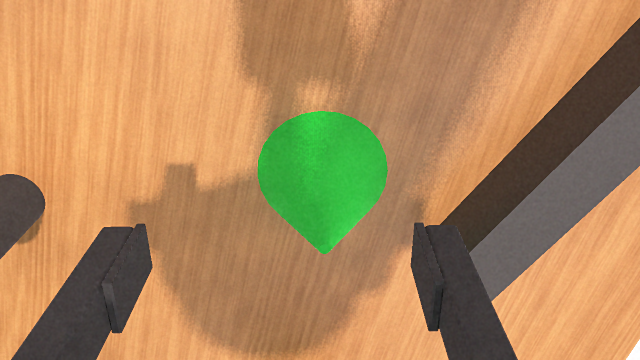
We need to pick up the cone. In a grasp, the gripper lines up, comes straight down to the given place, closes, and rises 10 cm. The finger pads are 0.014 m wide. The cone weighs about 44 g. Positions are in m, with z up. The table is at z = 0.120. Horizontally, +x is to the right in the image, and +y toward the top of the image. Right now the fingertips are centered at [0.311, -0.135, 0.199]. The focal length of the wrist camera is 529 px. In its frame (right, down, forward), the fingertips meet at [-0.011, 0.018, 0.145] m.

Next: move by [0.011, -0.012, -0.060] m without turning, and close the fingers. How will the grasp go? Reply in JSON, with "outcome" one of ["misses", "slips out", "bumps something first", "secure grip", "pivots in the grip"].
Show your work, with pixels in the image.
Open fingertips: [227, 186] and [413, 185]
Their height above the table: 0.019 m
Way in: clear.
The fingers overlap it by 0.039 m from their tips.
Width at the pads: 0.036 m
Once gripped, the pads press on it about 25° from head-on.
Weight: about 44 g
Center of mass: [322, 189], 0.003 m horizontally from the middle of where it's gripped
The pads can hold that.
Answer: {"outcome": "secure grip"}

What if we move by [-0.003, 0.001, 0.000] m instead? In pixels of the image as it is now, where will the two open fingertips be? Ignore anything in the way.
[138, 243] and [401, 242]

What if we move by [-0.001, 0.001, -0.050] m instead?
[185, 167] and [386, 166]

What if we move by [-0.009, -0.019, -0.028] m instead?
[153, 245] and [366, 244]

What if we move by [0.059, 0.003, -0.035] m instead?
[356, 179] and [573, 178]
